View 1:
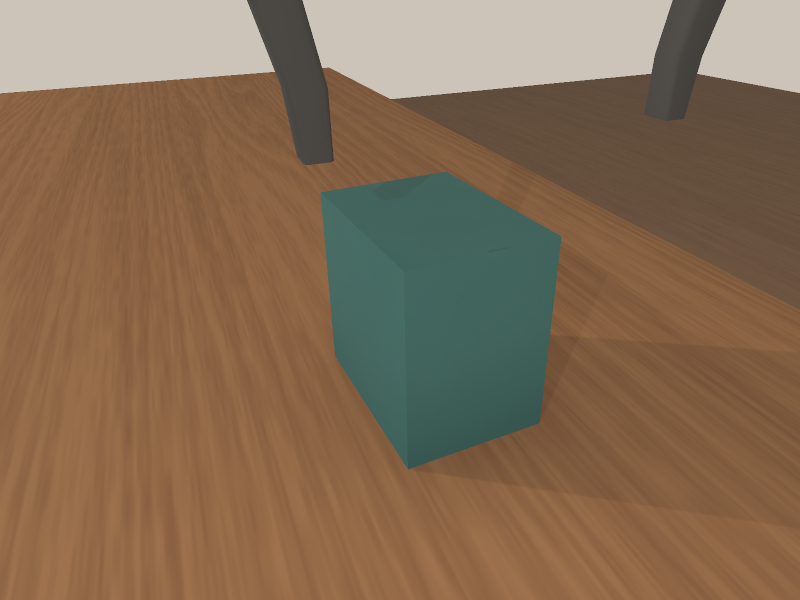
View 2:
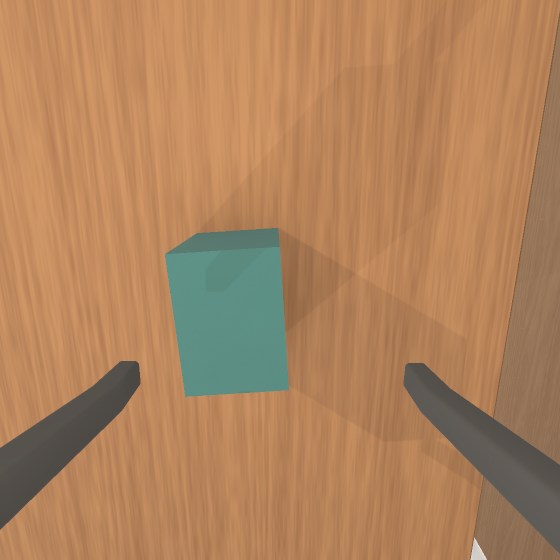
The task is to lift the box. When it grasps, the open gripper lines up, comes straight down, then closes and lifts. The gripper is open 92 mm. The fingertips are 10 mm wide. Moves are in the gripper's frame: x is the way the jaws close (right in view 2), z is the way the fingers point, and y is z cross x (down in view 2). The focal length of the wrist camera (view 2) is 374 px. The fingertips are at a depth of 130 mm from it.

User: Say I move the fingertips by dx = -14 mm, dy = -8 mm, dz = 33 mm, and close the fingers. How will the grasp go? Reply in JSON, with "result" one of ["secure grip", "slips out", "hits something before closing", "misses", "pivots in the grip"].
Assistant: {"result": "secure grip"}
